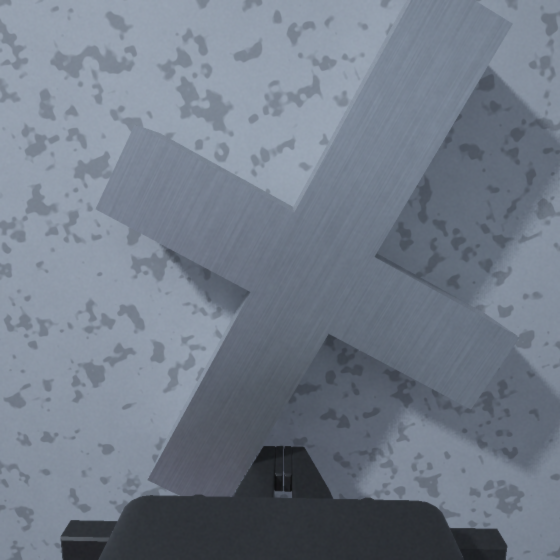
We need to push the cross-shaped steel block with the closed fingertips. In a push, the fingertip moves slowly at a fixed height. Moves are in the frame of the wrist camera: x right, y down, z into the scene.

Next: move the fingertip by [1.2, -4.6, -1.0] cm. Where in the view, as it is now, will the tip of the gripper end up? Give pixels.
[324, 303]

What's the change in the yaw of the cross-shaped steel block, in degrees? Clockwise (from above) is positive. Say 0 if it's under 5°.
0

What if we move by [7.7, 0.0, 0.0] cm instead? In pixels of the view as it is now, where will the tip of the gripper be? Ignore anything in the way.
[539, 453]

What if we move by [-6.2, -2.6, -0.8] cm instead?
[65, 373]

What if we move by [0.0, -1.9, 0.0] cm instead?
[283, 389]
